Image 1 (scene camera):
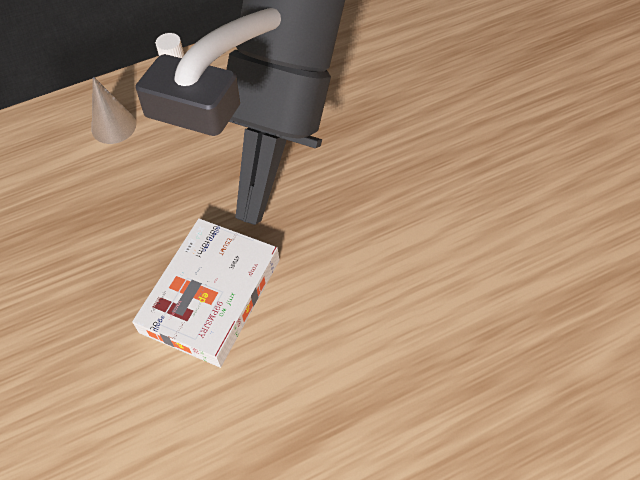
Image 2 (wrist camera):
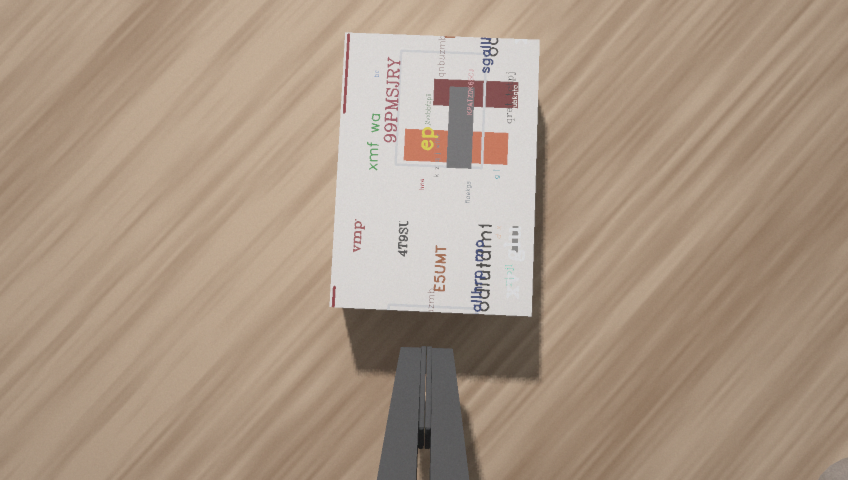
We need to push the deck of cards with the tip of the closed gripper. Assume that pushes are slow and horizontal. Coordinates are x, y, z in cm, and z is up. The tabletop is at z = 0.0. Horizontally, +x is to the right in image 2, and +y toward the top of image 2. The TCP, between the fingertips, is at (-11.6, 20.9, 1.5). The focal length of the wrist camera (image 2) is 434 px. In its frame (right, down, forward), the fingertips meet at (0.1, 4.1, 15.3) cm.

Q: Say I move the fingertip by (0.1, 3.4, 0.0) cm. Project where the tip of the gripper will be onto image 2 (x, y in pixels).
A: (429, 261)

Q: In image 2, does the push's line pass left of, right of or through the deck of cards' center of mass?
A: Through it

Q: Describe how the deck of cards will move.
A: It slides along with almost no turn.
